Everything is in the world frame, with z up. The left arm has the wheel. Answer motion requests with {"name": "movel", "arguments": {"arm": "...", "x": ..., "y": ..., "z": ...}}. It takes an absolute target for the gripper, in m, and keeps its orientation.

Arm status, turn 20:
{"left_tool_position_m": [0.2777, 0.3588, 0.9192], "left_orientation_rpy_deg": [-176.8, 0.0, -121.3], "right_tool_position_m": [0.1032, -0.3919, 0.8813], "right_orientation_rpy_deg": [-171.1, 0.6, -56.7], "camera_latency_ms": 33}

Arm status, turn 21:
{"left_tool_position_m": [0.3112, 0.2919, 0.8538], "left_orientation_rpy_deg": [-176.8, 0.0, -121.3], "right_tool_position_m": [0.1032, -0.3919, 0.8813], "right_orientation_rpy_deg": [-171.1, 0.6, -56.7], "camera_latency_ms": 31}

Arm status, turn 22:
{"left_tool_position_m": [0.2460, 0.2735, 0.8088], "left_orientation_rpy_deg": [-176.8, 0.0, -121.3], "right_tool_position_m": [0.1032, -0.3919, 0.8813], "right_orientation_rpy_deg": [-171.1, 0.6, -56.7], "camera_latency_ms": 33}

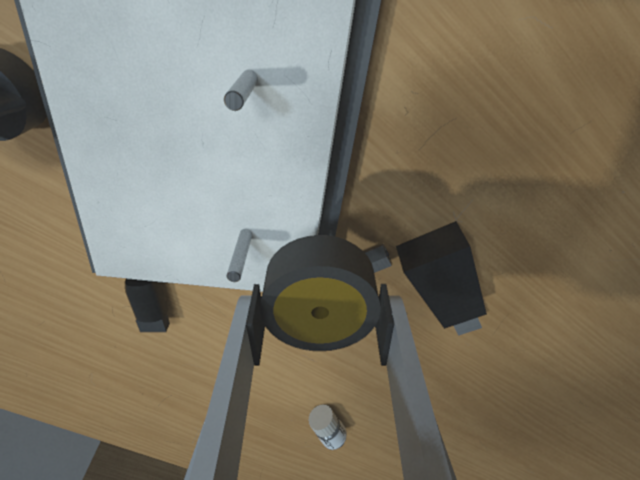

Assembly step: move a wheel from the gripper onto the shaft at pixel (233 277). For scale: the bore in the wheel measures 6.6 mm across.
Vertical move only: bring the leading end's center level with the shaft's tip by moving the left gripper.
{"name": "movel", "arguments": {"arm": "left", "x": 0.2460, "y": 0.2735, "z": 0.8087}}
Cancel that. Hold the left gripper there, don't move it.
{"name": "movel", "arguments": {"arm": "left", "x": 0.2460, "y": 0.2735, "z": 0.8088}}
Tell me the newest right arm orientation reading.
[-171.1, 0.6, -56.7]
